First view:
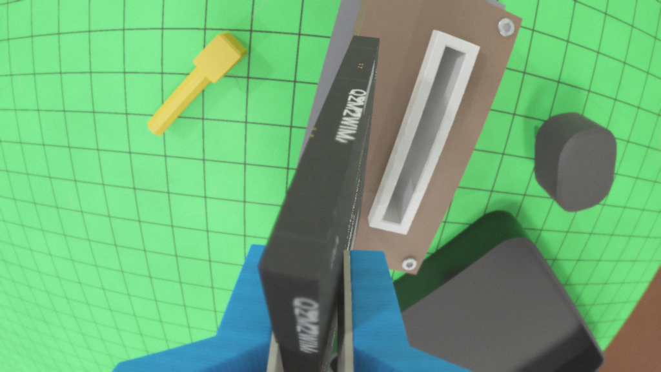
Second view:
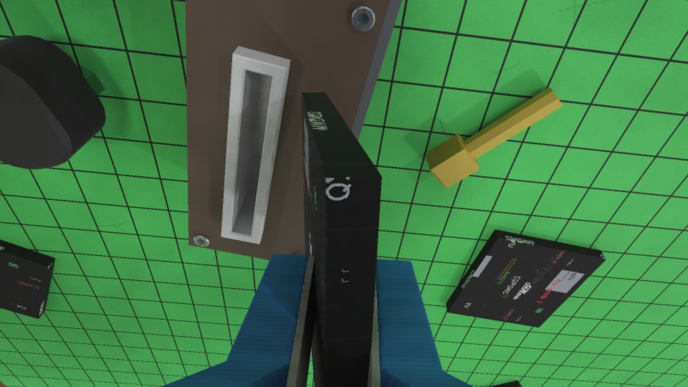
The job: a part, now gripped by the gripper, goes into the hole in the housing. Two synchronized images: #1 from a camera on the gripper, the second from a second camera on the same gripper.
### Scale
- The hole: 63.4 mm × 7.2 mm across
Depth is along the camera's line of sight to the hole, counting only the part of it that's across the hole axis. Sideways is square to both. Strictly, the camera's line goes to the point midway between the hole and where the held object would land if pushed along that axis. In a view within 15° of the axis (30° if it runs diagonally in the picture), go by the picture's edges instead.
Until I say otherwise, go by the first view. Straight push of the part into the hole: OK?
Not yet. Swing the part's tail end 17° right and 10° closer to the camera, pivoting on its leading end. Turn it 12° clockwise, as seen from its tail end. Move the part 17.9 mm right and 13.3 mm farther from the camera. Then push it straight in.
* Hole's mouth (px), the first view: (423, 142)
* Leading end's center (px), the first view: (358, 138)
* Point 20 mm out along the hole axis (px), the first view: (439, 167)
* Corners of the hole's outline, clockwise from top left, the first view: (446, 45), (466, 53), (400, 225), (382, 220)
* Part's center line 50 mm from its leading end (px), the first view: (321, 285)
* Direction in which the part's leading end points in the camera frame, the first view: [0.20, -0.67, 0.72]
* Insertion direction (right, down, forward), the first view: [0.01, -0.45, 0.89]
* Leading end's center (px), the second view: (314, 196)
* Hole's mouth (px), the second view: (248, 167)
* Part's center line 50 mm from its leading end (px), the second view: (333, 300)
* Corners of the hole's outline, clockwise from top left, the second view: (244, 70), (271, 77), (250, 236), (230, 232)
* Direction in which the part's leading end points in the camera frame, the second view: [-0.17, -0.38, 0.91]
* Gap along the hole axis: 9.4 mm
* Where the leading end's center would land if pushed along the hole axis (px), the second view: (317, 178)
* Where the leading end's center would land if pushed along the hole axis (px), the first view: (356, 128)
